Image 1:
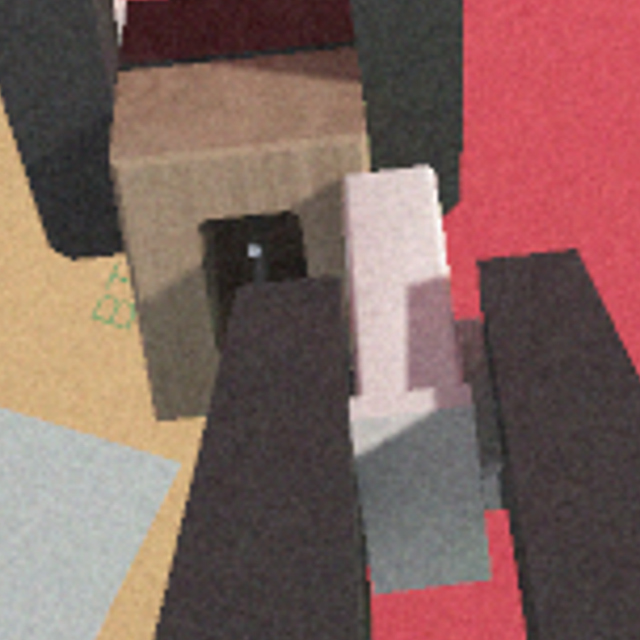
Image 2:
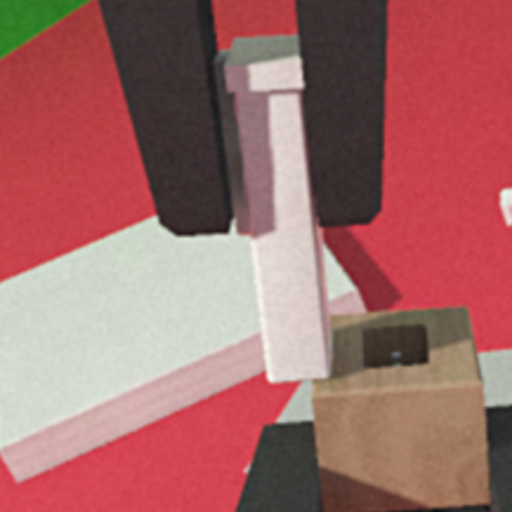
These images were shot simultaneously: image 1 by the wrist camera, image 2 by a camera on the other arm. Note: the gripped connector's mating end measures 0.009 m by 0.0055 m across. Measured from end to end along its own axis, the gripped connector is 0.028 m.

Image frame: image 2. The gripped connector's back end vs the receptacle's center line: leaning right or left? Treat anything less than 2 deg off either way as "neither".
neither

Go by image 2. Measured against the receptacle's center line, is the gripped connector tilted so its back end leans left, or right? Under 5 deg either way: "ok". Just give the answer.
ok

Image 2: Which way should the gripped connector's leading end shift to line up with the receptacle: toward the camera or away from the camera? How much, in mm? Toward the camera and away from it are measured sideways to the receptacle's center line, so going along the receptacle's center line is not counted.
Away, 2 mm

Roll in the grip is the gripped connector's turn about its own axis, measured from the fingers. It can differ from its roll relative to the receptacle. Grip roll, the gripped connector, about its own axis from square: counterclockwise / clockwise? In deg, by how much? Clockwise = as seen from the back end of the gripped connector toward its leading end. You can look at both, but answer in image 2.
0 deg

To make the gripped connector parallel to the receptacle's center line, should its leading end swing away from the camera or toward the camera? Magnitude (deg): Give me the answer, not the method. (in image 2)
Toward, 1 deg

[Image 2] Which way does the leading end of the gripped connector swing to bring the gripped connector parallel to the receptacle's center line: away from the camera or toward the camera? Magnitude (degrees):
Toward, 1 deg

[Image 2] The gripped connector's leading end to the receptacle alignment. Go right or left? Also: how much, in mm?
Right, 9 mm

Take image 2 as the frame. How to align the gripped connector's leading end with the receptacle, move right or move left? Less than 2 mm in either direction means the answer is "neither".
Right
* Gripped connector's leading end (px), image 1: (394, 235)
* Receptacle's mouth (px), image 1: (257, 284)
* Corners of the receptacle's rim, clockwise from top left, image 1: (195, 220), (299, 209), (318, 346), (217, 358)
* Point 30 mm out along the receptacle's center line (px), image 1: (259, 595)
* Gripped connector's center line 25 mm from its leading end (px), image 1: (418, 468)
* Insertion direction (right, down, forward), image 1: [-0.13, -0.49, 0.86]
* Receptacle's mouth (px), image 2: (395, 345)
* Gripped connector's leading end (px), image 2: (301, 360)
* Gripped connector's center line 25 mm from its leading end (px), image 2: (270, 85)
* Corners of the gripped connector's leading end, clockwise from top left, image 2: (273, 342), (332, 338), (332, 380), (268, 385)
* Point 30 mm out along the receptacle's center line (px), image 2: (369, 13)
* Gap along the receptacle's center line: 0 mm
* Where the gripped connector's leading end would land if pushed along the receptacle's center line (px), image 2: (302, 363)
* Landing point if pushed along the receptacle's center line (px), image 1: (394, 233)

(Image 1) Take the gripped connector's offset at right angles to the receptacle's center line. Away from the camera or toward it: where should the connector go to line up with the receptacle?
Away from it
